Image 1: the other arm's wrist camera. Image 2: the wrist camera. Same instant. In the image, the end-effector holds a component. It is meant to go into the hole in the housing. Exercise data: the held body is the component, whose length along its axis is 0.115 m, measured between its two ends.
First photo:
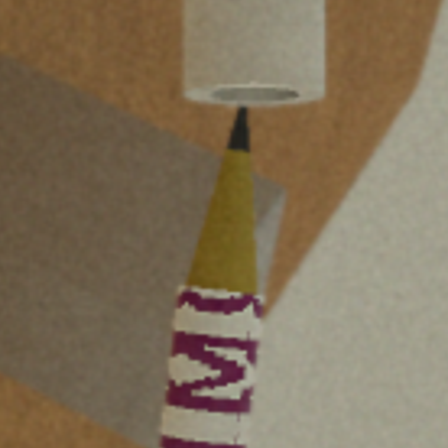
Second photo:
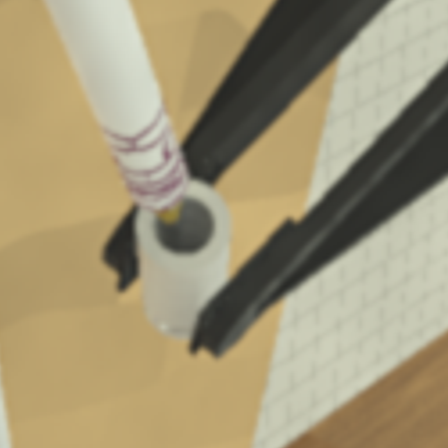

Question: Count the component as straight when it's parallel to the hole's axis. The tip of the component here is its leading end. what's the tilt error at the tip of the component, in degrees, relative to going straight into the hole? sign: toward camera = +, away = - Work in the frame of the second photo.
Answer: +3°

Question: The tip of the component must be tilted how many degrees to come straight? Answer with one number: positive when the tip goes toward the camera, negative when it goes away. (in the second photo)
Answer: -3°

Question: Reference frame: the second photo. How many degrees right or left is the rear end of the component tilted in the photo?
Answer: 7° left.

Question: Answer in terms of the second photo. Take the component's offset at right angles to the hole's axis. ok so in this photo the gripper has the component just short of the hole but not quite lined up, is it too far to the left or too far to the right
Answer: too far to the left

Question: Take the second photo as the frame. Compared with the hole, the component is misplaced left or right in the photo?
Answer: Left
